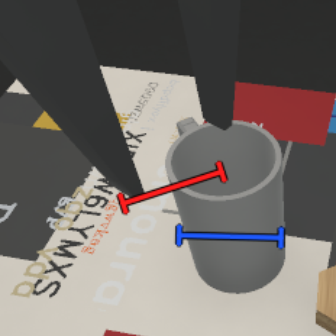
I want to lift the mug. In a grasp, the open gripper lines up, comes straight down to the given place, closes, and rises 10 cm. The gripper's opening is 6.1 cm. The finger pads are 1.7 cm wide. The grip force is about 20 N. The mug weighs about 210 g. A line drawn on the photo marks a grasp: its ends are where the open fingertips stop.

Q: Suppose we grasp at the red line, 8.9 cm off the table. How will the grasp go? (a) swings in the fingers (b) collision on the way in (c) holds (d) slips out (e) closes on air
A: c
